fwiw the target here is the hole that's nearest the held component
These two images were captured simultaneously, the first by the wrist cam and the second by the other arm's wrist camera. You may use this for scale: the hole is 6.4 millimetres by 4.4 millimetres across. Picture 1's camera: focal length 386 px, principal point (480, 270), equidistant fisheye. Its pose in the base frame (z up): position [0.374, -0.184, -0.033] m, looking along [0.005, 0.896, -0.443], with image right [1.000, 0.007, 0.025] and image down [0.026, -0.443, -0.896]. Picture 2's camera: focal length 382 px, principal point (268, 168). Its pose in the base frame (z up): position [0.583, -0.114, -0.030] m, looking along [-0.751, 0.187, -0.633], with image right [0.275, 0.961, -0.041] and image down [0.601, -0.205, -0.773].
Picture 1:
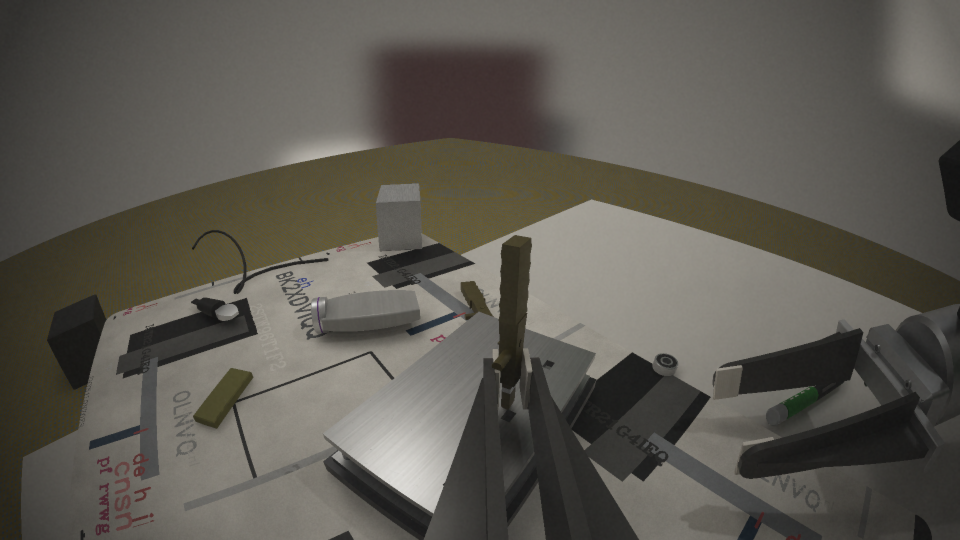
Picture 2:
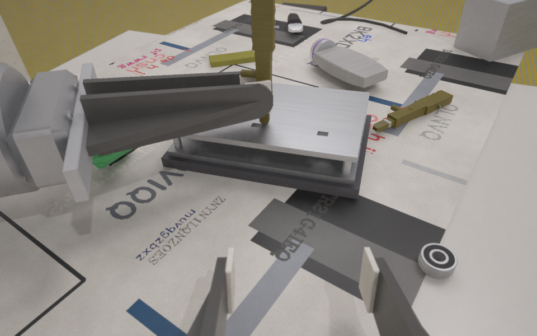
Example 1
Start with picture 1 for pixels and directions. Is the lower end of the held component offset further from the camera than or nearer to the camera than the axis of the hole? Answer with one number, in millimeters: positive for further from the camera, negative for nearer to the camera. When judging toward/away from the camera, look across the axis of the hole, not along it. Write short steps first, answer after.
Picture 1: tip at (507, 406), hole at (508, 415)
Picture 2: tip at (264, 122), hole at (256, 125)
Let g be the gap along the axis, d the offset away from picture 1's camera, and s the offset to the right in picture 1
s ≈ -0.9 mm
In picture 1 it looks 4.2 mm out along the axis: 0.67 g + 0.74 d = 4.2
In picture 2 it looks 5.1 mm across the axis (right is positive): 1.0 d + 0.09 s = 5.1
Solving: g = 0.5 mm, d = 5.2 mm
Final answer: +5.2

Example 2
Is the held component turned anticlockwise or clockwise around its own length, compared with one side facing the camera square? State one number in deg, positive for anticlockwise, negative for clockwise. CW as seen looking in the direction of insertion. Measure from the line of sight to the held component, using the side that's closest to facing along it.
-22

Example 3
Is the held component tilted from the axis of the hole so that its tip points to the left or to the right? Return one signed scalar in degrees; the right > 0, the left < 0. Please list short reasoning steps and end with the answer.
Tip at (507, 406)
50 mm back along its center line: (513, 307)
If it were straight, that would be at (516, 310)
The difference has a component of 3.1 px to the left
At about 2.74 px/mm, that's 3.1 / 2.74 = 1.1 mm
Its rear end leans asin(1.1 / 50) = 1° that way, so its tip points to the right
Final answer: +1

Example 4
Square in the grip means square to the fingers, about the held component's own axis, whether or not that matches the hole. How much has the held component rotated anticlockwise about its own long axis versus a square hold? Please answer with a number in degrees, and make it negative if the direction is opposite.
-28

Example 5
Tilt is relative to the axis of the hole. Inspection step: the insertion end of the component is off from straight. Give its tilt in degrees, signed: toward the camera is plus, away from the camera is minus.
2°
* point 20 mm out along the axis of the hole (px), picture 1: (512, 382)
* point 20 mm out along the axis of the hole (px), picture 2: (254, 96)
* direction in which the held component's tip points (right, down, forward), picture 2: [0.01, 0.79, 0.61]
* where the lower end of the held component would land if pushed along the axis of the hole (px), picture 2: (264, 123)
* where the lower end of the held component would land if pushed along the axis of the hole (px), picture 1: (507, 407)

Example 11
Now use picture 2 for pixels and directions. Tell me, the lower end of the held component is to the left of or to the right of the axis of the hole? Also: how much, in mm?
right, 5.0 mm

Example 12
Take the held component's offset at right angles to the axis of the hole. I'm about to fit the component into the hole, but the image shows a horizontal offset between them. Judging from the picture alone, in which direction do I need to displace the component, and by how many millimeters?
Left, 5.0 mm.

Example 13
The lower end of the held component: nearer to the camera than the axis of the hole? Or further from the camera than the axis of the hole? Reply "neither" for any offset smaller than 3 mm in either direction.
neither
